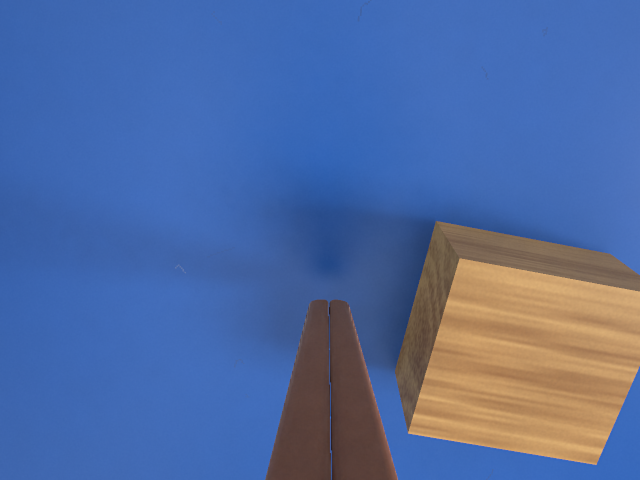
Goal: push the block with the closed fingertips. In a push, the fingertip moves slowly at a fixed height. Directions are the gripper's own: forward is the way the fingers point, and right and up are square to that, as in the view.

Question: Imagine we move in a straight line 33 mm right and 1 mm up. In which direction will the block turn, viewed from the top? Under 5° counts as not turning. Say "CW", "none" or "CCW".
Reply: CW

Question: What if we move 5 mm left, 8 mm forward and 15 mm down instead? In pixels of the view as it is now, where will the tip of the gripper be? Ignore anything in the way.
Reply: [311, 340]

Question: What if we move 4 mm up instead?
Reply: [329, 291]
